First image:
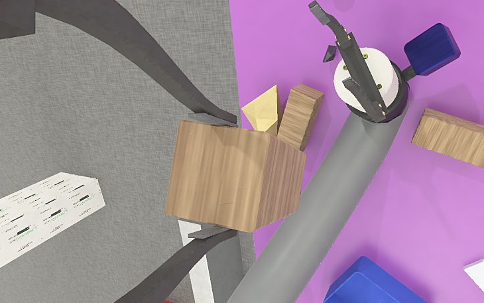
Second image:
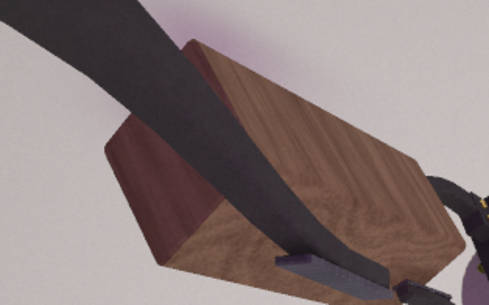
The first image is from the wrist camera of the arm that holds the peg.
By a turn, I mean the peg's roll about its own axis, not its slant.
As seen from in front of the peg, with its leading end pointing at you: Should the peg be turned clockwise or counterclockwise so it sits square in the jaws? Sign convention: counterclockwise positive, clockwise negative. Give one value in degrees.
-9.5

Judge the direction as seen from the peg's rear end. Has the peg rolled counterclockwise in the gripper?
no

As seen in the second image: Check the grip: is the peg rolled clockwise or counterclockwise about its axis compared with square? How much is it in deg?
9.5° counterclockwise
